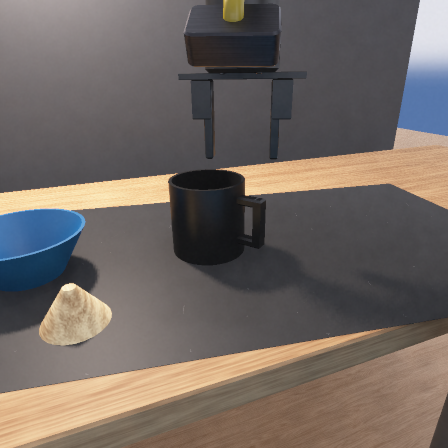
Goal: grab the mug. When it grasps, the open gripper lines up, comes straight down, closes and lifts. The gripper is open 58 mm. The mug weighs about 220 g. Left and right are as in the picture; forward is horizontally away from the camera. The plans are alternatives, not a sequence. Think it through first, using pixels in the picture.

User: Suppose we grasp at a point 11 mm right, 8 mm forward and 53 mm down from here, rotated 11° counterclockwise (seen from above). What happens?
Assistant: Open fingertips: [225, 203] and [275, 201]
Their height above the table: 54 mm
Way in: clear.
The fingers overlap it by 30 mm from their tips.
Width at the pads: 4 mm
Once gripped, the pads press on it about 5° from head-on.
Weight: about 220 g
Center of mass: [212, 221], 36 mm horizontally from the middle of where it's gripped
The pads can hold that.
Answer: It's held firmly, and lifts cleanly.

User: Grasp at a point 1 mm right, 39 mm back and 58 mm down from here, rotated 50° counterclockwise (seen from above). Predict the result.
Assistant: Open fingertips: [223, 230] and [262, 214]
Their height above the table: 50 mm
Way in: clear.
The fingers overlap it by 23 mm from their tips.
Width at the pads: 12 mm
Once gripped, the pads press on it head-on.
Weight: about 220 g
Center of mass: [212, 221], 54 mm horizontally from the middle of where it's gripped
The pads can hold that.
Answer: It's held firmly, and lifts cleanly.

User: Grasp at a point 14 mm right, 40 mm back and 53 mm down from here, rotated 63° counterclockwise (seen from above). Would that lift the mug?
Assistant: Open fingertips: [242, 228] and [269, 209]
Their height above the table: 54 mm
Way in: clear.
The fingers overlap it by 18 mm from their tips.
Width at the pads: 12 mm
Once gripped, the pads press on it head-on.
Weight: about 220 g
Center of mass: [212, 221], 58 mm horizontally from the middle of where it's gripped
The pads can hold that.
Answer: Yes.

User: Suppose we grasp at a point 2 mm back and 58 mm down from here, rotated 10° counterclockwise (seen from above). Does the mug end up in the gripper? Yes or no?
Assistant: Open fingertips: [215, 210] and [266, 208]
Their height above the table: 49 mm
Way in: clear.
The fingers overlap it by 35 mm from their tips.
Width at the pads: 5 mm
Once gripped, the pads press on it head-on.
Weight: about 220 g
Center of mass: [212, 221], 35 mm horizontally from the middle of where it's gripped
The pads can hold that.
Answer: Yes

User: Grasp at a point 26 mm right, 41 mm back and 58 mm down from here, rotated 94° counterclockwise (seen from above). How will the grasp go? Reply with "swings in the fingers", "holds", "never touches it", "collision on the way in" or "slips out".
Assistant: Open fingertips: [271, 235] and [266, 212]
Their height above the table: 49 mm
Way in: clear.
The fingers overlap it by 23 mm from their tips.
They meet a corner or a slope.
That's too steep for friction to hold.
Answer: slips out
